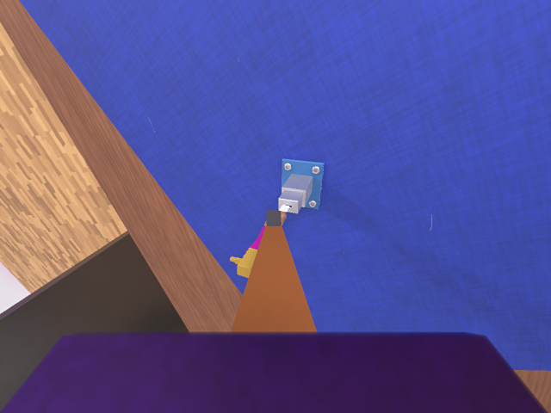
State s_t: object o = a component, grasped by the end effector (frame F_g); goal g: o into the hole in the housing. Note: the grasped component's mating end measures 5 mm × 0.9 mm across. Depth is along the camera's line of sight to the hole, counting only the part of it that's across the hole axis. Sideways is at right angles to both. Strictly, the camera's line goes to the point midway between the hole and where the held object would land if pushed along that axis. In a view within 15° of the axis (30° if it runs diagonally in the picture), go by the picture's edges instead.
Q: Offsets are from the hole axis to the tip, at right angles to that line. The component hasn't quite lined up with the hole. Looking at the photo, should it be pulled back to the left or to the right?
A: It should be pulled back to the right.
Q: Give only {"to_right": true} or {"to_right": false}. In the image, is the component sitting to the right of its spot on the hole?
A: {"to_right": false}
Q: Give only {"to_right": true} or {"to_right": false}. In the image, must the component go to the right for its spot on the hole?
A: {"to_right": true}
